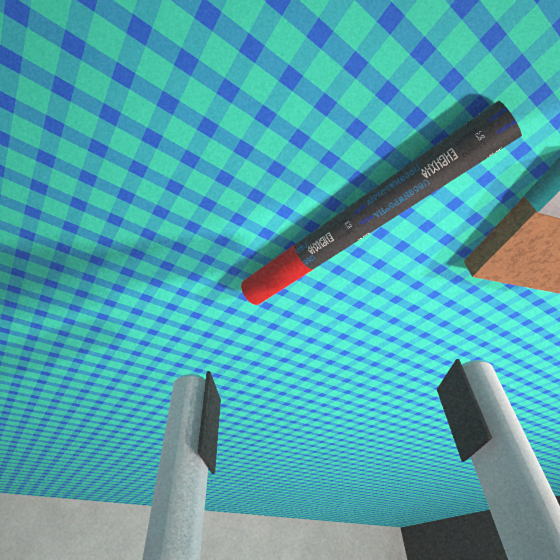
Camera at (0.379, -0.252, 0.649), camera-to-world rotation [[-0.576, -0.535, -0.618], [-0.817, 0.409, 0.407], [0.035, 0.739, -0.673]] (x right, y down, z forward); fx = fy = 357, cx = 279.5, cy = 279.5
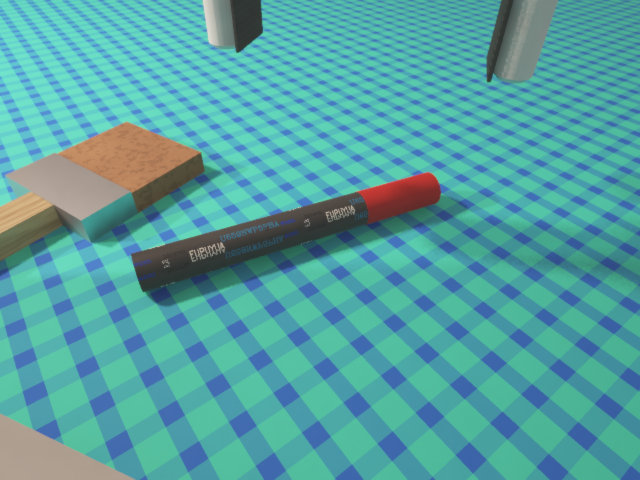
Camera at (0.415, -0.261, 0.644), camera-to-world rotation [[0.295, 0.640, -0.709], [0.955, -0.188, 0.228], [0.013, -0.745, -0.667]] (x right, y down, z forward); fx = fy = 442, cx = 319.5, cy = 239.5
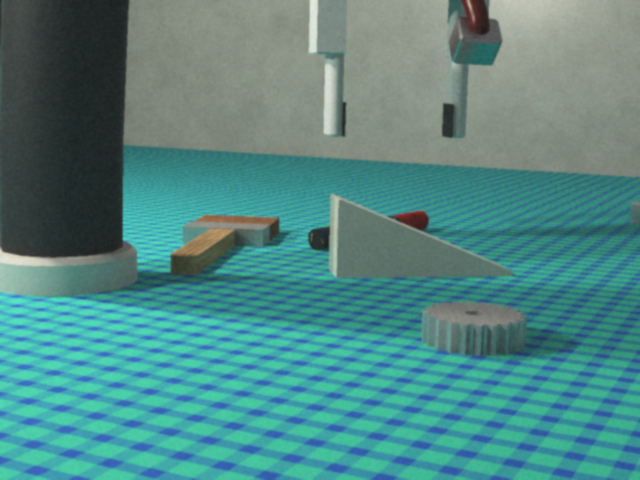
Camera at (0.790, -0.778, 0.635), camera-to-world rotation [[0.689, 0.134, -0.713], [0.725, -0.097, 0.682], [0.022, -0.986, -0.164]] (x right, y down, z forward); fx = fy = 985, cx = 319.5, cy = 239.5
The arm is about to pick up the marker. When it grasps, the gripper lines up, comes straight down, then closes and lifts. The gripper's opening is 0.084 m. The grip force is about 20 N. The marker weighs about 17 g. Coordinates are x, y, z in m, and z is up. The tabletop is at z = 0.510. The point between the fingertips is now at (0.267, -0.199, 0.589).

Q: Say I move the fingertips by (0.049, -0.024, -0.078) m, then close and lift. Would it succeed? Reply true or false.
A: false
